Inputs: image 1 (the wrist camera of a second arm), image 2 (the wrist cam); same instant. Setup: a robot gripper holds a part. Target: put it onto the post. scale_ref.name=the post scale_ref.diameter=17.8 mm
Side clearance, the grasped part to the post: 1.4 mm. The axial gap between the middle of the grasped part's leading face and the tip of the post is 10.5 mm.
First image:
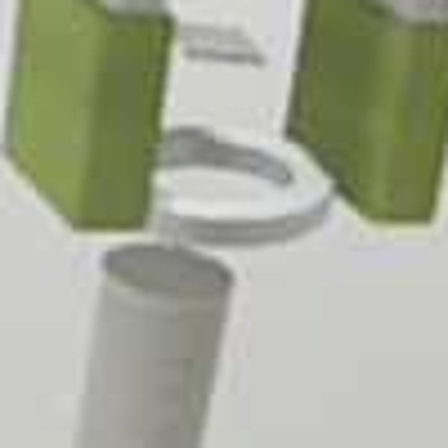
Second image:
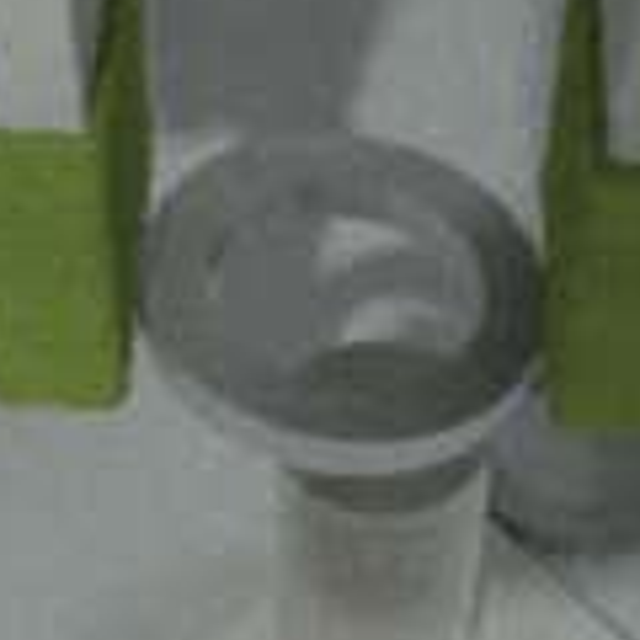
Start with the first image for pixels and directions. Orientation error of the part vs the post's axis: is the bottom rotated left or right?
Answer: right

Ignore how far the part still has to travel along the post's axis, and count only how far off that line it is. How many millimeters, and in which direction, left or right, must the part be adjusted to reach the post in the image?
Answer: 4.0 mm, left

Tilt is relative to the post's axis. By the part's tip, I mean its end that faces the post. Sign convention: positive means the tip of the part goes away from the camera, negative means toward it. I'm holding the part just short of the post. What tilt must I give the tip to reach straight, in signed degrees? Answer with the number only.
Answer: -2.1

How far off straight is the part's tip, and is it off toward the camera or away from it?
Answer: 2.1°, away from the camera
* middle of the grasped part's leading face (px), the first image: (211, 199)
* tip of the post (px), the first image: (168, 269)
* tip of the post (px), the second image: (382, 425)
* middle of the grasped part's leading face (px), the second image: (341, 316)
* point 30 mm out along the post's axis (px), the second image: (400, 144)
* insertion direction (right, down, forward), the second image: [-0.08, 0.55, 0.83]
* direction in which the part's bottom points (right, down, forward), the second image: [-0.17, 0.54, 0.83]
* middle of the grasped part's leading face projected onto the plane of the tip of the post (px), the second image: (338, 406)
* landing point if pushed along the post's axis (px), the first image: (198, 274)
